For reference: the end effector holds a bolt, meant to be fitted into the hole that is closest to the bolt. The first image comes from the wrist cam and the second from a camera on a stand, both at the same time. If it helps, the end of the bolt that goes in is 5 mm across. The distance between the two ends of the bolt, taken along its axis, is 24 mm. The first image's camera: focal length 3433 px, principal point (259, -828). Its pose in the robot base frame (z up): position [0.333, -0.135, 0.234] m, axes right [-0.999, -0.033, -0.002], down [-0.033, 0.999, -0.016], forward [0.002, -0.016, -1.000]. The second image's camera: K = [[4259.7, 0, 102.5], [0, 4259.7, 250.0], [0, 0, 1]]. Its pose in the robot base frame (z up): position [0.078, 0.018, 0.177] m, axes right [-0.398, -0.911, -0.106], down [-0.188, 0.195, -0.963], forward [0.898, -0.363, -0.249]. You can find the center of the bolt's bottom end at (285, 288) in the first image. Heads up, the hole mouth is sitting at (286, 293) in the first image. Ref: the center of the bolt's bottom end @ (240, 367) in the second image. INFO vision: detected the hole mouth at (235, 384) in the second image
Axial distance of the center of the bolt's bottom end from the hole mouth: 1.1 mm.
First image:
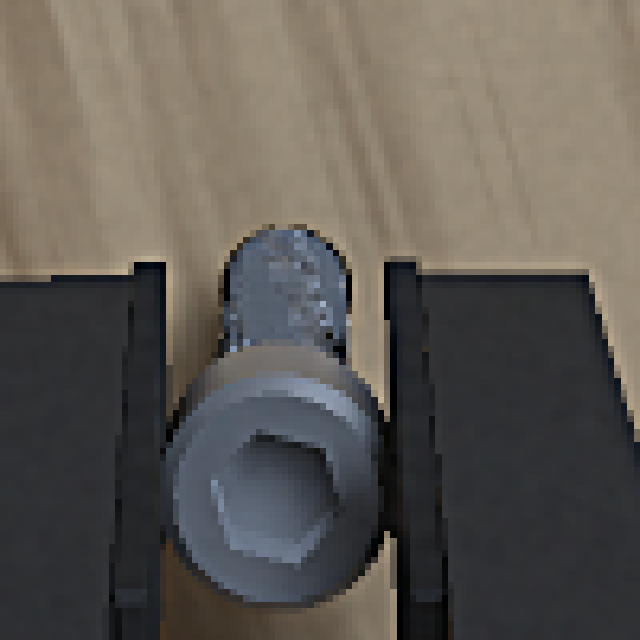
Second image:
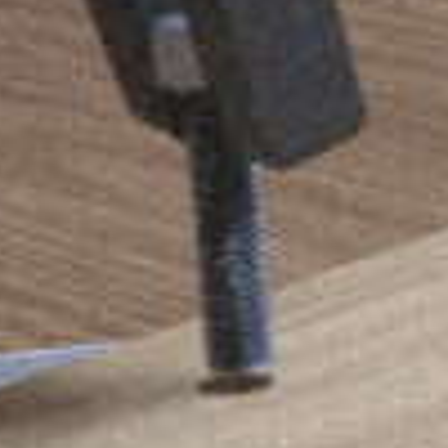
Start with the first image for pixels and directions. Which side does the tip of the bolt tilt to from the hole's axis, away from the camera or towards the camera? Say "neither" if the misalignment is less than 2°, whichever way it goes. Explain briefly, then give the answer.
If it were straight, the bolt would be seen about 17° from end-on
It's seen about 16° from end-on
Its tail end leans 17 - 16 = 1° towards the camera, so its tip points away from the camera
Answer: neither

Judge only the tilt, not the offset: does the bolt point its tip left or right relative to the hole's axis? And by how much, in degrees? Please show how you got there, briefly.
Tip at (285, 288)
20 mm back along its center line: (278, 457)
If it were straight, that would be at (288, 470)
The difference has a component of 9.8 px left
At about 29.54 px/mm, that's 9.8 / 29.54 = 0.3 mm
Its tail end leans asin(0.3 / 20) = 1° that way, so its tip points right
Answer: 1° right

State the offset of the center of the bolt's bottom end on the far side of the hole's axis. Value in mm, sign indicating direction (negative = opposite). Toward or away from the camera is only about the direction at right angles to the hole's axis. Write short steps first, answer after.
The first image: tip at (285, 288), hole at (286, 293)
The second image: tip at (240, 367), hole at (235, 384)
Let g be the gap along the axis, d the offset away from the first image's camera, and s the offset to the right in the first image
s ≈ 0.0 mm
In the first image it looks -0.2 mm out along the axis: 0.29 g + 0.96 d = -0.2
In the second image it looks 1.1 mm out along the axis: 0.96 g - 0.13 d - 0.25 s = 1.1
Solving: g = 1.1 mm, d = -0.5 mm
Answer: -0.5

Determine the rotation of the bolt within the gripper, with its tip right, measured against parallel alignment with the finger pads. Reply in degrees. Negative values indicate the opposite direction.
+1
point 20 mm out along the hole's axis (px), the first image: (289, 474)
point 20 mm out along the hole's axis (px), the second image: (205, 96)
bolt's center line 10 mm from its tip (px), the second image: (227, 223)
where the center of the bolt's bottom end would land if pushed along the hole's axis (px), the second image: (242, 382)
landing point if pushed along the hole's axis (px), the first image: (285, 279)

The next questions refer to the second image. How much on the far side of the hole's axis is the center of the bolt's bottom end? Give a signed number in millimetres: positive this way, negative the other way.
+0.3
